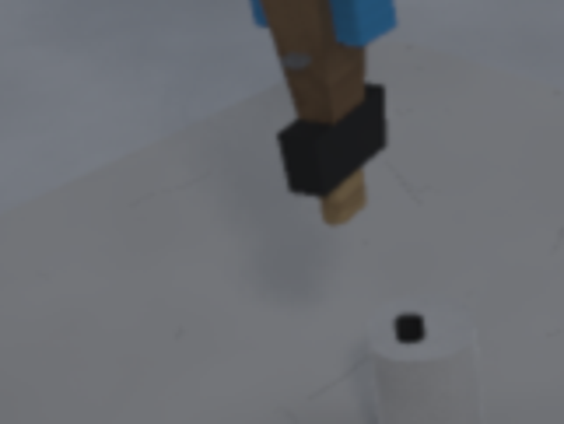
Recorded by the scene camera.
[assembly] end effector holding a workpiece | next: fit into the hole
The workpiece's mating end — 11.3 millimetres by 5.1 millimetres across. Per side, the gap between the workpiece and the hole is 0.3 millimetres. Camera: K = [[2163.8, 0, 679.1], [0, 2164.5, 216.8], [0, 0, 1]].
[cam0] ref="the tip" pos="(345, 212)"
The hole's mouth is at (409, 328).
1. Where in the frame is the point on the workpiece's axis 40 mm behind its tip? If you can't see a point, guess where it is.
(318, 12)

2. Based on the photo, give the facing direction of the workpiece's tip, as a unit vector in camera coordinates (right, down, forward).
[0.04, 0.88, 0.47]

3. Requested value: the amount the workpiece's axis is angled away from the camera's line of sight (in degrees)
63°

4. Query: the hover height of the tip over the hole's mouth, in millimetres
28.8 mm

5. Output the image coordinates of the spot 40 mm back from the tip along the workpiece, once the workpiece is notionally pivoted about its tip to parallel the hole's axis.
(321, 12)

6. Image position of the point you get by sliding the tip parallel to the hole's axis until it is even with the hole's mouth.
(360, 344)

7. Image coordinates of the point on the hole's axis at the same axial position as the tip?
(395, 196)

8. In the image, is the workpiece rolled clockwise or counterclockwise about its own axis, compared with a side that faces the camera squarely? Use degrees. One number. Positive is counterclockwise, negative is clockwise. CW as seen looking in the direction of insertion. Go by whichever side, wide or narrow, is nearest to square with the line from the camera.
-34

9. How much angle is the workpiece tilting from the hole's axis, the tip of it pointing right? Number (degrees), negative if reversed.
1

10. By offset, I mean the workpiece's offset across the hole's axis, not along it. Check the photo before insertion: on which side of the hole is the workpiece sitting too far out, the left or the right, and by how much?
The left, 9.6 mm

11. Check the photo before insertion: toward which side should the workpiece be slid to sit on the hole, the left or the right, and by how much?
The right, 9.6 mm

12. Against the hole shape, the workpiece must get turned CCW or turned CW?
CCW

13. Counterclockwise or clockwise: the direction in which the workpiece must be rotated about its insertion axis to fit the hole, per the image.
counterclockwise
